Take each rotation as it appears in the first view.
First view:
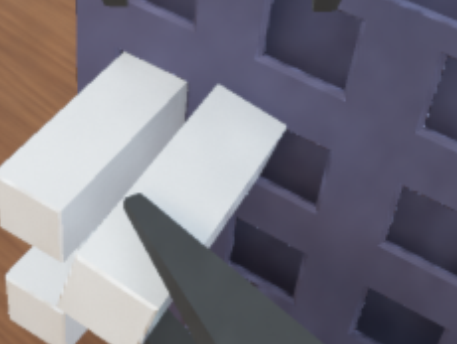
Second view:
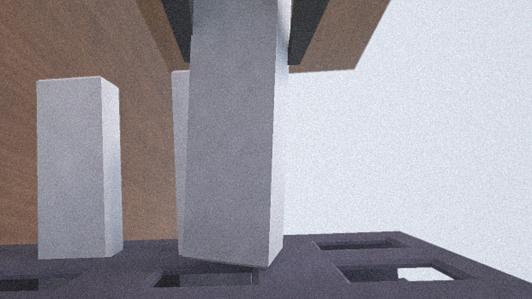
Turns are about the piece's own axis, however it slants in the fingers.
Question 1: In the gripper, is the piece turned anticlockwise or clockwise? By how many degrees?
Clockwise, 14°

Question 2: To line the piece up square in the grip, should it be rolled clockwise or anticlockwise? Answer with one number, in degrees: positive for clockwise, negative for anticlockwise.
-14
